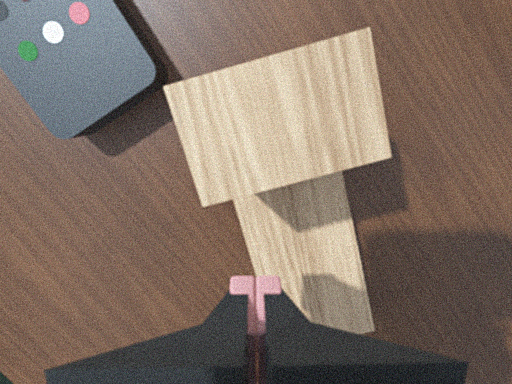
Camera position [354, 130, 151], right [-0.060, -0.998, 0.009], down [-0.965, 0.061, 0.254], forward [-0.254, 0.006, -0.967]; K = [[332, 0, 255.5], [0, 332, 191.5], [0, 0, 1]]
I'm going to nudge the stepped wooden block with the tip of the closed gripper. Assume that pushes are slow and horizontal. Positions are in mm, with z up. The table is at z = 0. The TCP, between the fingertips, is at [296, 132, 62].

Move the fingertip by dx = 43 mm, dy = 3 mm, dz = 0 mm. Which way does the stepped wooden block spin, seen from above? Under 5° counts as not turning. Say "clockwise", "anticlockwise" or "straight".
clockwise

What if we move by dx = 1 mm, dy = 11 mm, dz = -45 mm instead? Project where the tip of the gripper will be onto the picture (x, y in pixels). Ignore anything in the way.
[229, 242]
